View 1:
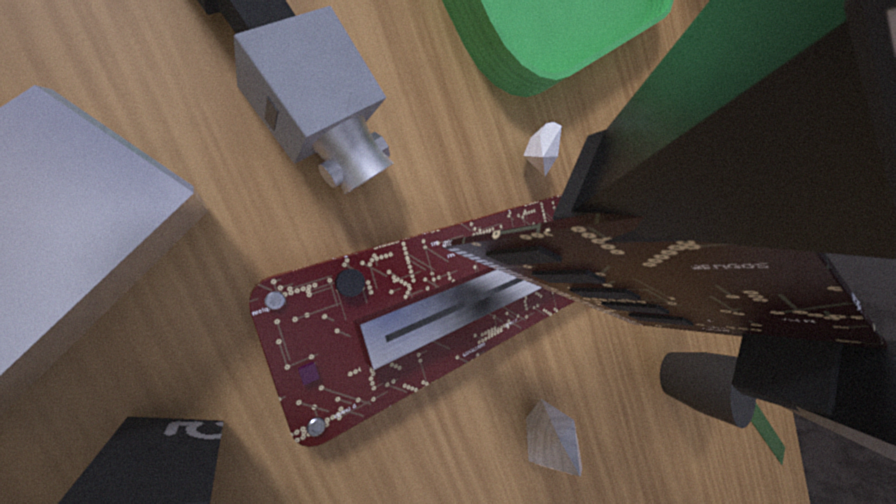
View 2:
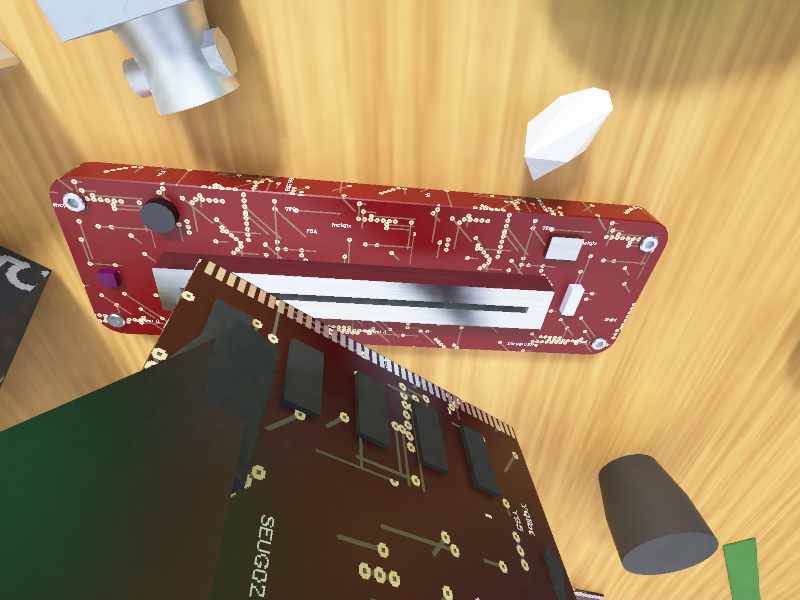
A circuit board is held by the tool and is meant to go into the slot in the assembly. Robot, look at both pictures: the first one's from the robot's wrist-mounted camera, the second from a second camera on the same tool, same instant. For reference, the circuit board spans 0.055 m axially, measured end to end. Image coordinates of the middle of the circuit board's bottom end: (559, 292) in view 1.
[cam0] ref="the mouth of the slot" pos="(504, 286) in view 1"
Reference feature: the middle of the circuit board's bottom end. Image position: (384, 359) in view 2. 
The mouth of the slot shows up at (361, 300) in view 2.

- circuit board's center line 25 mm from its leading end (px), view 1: (650, 295)
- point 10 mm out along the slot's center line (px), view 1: (526, 288)
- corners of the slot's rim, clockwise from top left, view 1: (390, 333), (579, 250), (580, 255), (392, 340)
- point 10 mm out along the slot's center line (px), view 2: (360, 327)
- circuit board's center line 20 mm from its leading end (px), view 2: (392, 436)
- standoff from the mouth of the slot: 17.1 mm
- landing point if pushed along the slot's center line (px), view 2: (383, 310)
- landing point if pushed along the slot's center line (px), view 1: (518, 288)
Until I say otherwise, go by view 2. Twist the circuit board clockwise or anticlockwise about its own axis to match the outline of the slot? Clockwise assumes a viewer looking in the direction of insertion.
anticlockwise
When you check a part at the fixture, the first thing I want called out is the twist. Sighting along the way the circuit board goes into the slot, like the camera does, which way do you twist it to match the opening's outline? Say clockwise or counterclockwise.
counterclockwise
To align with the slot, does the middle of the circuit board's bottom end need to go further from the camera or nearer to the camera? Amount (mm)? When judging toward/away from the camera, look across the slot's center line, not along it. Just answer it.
nearer, 2.9 mm
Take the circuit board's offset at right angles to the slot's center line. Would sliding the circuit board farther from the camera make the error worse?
Yes
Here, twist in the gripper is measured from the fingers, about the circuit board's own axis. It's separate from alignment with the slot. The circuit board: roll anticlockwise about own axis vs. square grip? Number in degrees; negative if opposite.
12
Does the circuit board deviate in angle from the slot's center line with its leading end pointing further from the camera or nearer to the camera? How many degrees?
further, 1°
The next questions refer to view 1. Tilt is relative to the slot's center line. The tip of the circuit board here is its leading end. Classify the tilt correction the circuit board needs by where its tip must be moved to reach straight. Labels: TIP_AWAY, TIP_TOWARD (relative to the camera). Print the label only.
TIP_AWAY
